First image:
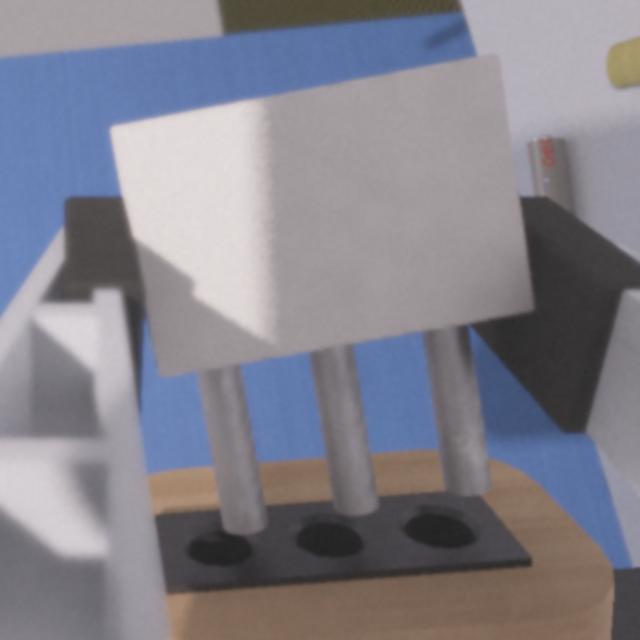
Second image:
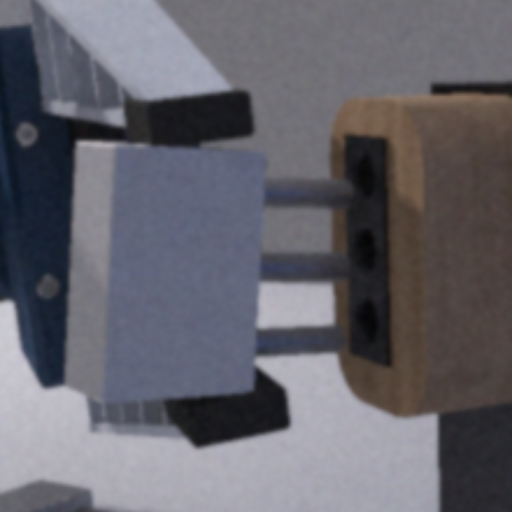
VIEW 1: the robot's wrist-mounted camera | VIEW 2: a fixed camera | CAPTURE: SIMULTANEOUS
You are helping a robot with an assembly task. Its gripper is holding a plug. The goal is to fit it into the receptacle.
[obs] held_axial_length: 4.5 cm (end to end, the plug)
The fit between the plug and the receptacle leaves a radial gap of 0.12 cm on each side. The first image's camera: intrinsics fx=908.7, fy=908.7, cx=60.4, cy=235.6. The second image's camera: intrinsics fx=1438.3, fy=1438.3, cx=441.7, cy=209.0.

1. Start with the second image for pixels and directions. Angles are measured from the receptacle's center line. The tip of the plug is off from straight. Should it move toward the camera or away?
toward
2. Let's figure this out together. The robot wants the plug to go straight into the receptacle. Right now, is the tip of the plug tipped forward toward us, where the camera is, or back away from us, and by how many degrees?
Back away from us, 9.2 degrees.
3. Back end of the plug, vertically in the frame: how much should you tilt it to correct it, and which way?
4.2°, down
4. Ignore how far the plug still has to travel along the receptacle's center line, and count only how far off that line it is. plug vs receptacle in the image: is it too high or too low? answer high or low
low
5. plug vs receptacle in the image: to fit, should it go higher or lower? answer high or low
high
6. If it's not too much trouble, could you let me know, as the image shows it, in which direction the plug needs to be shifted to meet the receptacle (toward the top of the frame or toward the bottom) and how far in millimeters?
Toward the top of the frame, 3 mm
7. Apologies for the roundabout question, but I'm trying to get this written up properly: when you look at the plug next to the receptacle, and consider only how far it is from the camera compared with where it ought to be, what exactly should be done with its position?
Move it closer to the camera
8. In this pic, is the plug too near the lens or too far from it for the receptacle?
Too far
